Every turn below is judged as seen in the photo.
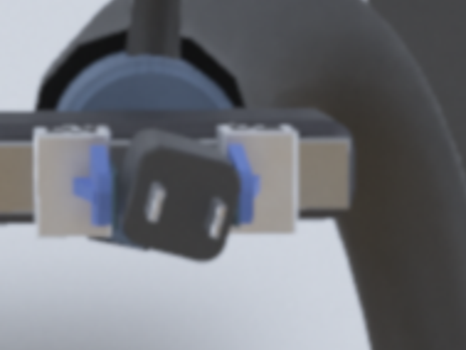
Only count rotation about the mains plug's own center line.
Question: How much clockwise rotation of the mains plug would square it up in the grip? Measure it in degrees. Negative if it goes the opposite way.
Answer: -16
